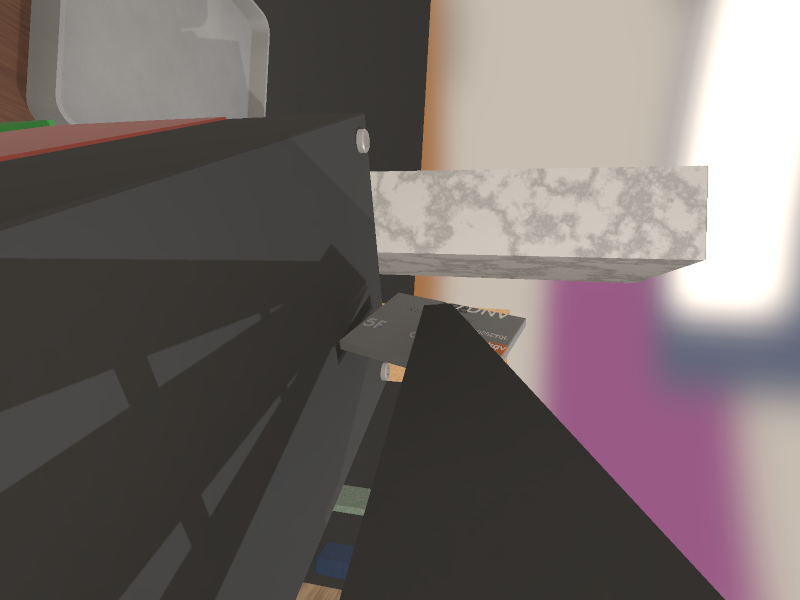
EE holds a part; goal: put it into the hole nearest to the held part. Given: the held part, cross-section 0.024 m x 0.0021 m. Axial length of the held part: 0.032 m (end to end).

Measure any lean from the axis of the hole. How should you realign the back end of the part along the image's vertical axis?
Tilt it up
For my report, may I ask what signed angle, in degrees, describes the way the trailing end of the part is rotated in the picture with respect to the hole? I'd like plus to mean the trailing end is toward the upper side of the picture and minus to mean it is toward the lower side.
-8.8°
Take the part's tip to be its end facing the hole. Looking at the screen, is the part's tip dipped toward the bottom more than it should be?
No
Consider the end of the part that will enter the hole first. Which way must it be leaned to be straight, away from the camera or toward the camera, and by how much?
Toward the camera, 15.2°
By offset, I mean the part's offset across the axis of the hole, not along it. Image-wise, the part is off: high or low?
High
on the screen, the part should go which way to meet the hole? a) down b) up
a
